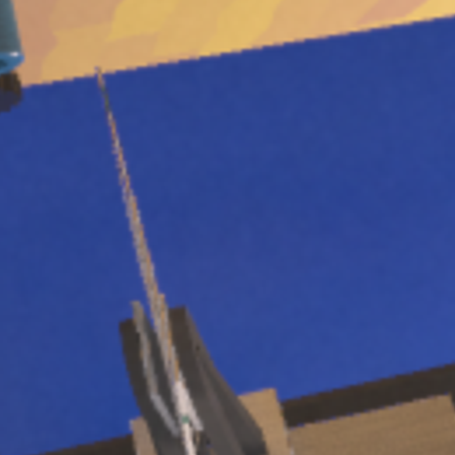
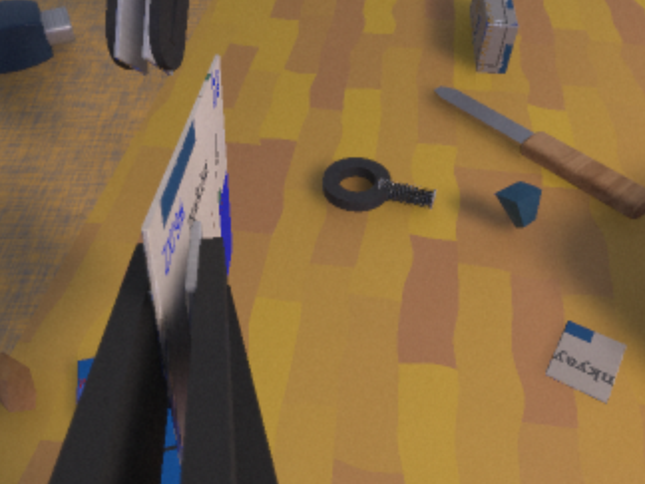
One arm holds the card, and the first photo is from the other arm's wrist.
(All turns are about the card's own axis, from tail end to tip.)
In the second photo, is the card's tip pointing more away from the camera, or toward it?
Away

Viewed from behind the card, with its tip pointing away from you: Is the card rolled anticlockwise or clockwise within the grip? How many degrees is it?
1° clockwise

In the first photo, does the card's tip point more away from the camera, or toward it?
Toward
